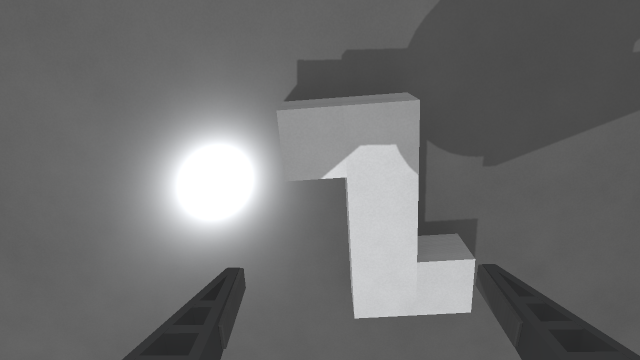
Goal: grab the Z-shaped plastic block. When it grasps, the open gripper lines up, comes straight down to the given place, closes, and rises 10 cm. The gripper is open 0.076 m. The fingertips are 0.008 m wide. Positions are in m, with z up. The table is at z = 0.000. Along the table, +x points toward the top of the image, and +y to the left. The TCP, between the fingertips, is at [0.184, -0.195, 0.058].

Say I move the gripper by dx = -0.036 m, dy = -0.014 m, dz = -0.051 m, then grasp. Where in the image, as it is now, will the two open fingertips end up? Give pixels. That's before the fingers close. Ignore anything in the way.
[299, 277] and [453, 275]

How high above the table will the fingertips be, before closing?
0.007 m

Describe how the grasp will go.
A finger hits the Z-shaped plastic block on the way in.

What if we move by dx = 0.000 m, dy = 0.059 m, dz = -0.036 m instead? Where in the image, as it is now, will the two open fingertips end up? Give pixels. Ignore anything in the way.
[124, 226] and [302, 223]

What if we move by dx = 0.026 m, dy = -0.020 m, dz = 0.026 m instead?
[297, 250] and [620, 245]

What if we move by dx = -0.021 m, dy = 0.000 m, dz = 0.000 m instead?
[249, 328] and [467, 326]
